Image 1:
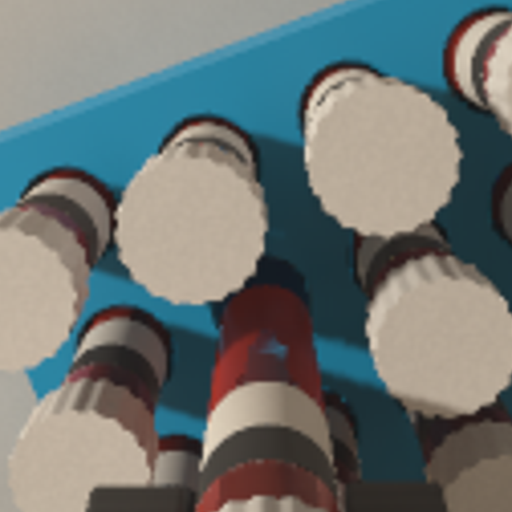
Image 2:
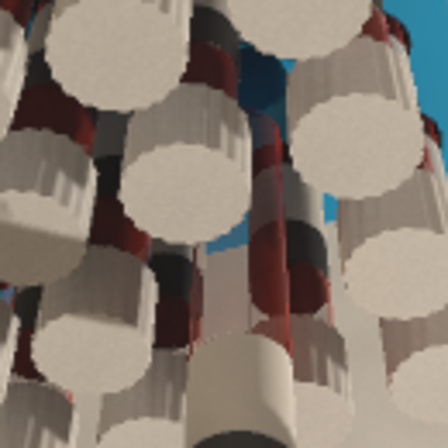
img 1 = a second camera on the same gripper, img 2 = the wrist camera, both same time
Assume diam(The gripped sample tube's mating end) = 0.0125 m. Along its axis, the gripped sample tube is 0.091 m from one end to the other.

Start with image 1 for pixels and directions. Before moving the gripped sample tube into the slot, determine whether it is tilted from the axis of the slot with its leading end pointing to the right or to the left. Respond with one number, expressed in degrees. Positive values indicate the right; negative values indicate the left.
0
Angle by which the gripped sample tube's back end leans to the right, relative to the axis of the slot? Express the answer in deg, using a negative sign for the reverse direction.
0
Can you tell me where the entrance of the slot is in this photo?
(261, 304)
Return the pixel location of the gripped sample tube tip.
(266, 329)
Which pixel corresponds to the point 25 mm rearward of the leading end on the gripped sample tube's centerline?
(266, 383)
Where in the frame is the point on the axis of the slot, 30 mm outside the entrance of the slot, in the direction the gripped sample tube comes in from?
(261, 361)
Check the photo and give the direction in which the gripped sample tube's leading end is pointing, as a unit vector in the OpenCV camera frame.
[-0.02, -0.30, 0.96]
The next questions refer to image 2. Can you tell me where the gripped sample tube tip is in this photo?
(239, 135)
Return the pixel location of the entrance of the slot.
(243, 82)
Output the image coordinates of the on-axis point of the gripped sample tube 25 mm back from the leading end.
(239, 250)
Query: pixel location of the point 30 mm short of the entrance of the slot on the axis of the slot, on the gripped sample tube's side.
(244, 205)
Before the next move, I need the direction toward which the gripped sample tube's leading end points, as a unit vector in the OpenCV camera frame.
[0.00, -0.49, 0.87]
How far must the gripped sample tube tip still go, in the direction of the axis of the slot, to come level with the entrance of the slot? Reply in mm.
14.0 mm
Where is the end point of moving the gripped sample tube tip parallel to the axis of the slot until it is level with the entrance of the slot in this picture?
(239, 82)
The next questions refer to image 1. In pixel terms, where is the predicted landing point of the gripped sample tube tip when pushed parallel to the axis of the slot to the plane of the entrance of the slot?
(265, 304)
